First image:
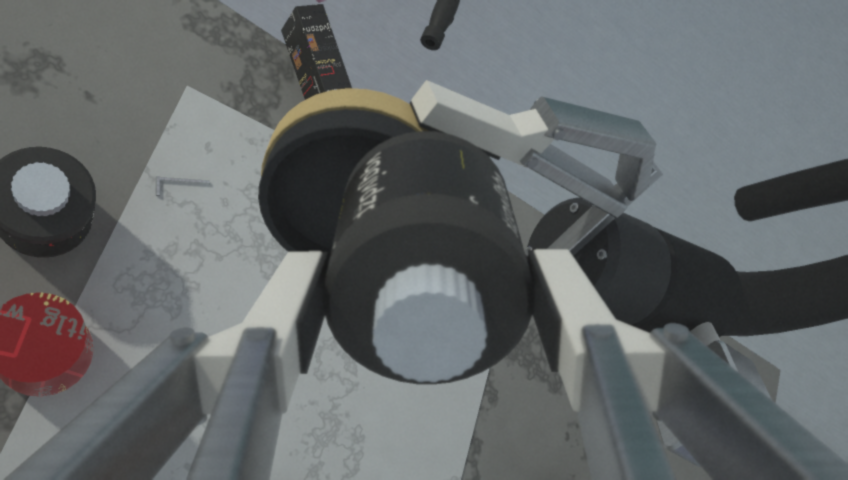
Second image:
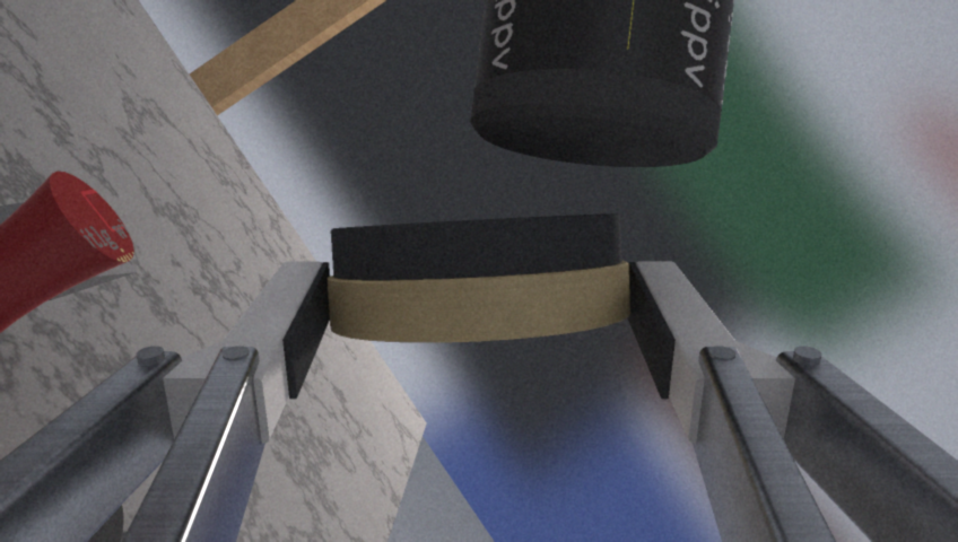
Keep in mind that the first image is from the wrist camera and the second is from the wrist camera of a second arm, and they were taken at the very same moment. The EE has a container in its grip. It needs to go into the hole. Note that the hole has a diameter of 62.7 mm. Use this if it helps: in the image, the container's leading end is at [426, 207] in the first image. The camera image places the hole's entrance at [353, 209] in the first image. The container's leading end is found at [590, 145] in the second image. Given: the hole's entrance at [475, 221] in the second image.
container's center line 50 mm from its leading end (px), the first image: [428, 292]
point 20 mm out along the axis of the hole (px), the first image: [347, 245]
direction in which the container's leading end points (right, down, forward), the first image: [-0.01, -0.50, 0.87]
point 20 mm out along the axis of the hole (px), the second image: [470, 138]
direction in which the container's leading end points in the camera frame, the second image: [-0.12, 0.99, -0.02]
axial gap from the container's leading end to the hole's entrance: 15.6 mm
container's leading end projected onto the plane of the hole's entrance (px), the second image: [593, 214]
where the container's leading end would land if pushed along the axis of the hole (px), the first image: [427, 179]
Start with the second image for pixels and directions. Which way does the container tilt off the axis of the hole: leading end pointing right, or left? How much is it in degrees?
left, 9 deg
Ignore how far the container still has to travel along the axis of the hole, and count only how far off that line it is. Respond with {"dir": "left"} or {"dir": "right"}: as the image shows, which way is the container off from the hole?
{"dir": "right"}
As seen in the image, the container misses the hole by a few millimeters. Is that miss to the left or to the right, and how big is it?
To the right, 27.6 mm
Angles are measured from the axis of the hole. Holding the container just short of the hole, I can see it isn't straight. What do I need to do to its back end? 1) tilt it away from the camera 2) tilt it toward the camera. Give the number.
2
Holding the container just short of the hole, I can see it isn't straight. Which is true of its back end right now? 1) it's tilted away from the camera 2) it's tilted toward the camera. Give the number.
1
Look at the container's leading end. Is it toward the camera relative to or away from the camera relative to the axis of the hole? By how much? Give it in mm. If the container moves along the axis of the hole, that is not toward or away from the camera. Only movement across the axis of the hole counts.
toward, 11.8 mm
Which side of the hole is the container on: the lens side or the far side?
the lens side
